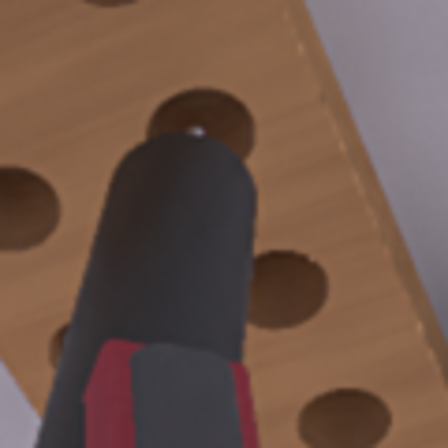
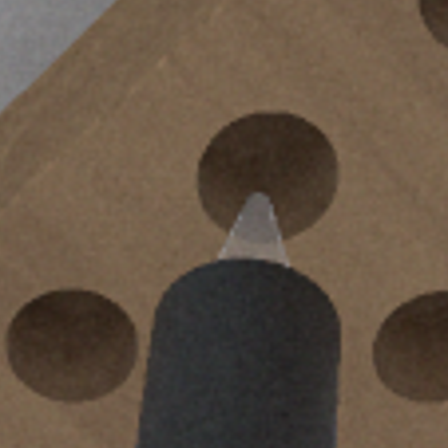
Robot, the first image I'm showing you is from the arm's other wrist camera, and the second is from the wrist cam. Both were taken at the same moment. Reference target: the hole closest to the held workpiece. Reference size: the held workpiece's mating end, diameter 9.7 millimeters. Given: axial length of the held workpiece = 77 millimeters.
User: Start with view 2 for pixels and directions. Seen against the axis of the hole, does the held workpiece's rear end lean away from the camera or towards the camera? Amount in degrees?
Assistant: 8 degrees away

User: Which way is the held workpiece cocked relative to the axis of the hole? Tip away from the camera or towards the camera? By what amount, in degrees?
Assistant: 8 degrees towards

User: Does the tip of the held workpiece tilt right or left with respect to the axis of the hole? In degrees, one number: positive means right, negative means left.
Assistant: 8

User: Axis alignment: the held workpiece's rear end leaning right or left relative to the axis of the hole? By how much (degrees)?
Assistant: 8 degrees left

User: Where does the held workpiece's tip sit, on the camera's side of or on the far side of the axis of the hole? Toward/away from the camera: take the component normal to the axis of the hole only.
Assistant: far side

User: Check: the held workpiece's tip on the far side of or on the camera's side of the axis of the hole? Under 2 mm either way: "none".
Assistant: none

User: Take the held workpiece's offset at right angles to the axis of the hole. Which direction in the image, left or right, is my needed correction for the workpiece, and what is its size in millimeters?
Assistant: Right, 1 mm
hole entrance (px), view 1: (201, 135)
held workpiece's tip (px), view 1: (194, 136)
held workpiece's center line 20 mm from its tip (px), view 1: (180, 214)
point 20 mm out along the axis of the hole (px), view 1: (208, 241)
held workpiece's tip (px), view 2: (258, 202)
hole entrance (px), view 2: (267, 178)
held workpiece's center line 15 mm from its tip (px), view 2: (248, 315)
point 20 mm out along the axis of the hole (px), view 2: (286, 298)
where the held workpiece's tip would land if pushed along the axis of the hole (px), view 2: (257, 191)
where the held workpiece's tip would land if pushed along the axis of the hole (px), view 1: (194, 126)

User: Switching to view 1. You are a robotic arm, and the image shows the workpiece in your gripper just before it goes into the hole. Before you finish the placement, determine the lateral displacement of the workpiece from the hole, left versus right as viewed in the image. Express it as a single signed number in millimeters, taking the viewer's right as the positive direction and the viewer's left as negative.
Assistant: -1 mm
